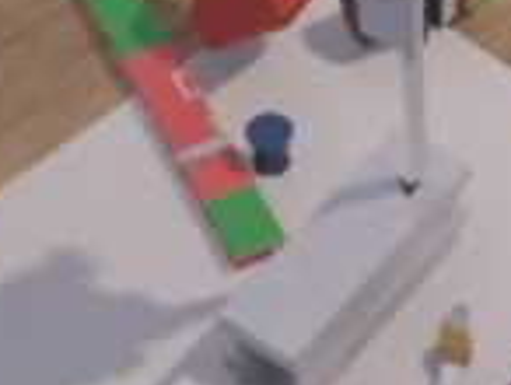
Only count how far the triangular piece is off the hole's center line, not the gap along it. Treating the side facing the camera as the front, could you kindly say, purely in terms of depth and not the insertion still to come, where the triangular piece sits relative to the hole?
Behind it

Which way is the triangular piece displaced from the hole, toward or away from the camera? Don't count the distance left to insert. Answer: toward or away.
away

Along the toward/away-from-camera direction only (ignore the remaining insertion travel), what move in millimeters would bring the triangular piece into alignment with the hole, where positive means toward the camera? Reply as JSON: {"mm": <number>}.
{"mm": 2.7}
